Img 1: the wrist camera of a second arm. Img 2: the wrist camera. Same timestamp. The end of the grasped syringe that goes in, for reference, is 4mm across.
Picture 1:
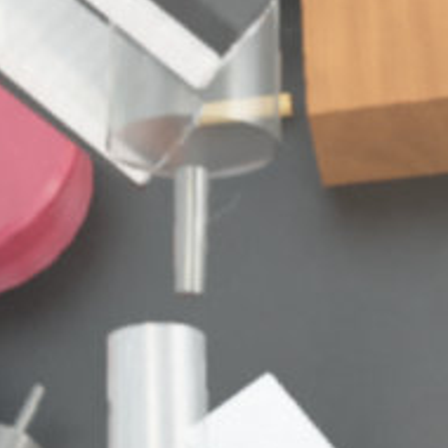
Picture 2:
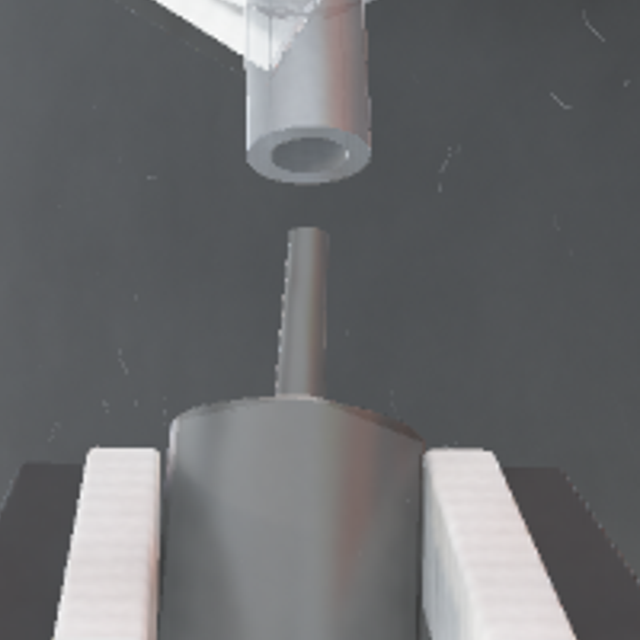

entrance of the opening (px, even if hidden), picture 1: [155, 338]
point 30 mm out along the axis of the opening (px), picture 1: [149, 94]
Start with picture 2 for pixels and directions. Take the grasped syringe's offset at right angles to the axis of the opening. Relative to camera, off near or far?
Far
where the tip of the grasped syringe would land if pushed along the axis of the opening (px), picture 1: [191, 340]
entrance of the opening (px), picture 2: [308, 155]
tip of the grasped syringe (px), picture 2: [308, 234]
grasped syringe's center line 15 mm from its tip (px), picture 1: [191, 169]
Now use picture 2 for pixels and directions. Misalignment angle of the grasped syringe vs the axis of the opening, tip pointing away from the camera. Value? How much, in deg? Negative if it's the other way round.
-2
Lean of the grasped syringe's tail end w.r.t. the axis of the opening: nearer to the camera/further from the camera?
further
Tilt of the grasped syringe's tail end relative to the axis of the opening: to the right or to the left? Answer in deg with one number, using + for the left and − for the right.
4
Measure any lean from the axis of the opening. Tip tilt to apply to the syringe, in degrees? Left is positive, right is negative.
+4°
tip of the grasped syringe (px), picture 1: [189, 294]
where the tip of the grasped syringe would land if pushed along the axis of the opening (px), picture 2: [307, 177]
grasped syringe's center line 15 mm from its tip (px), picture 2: [299, 407]
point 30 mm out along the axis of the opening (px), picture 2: [318, 512]
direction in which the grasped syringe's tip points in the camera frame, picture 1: [-0.04, 0.95, -0.30]
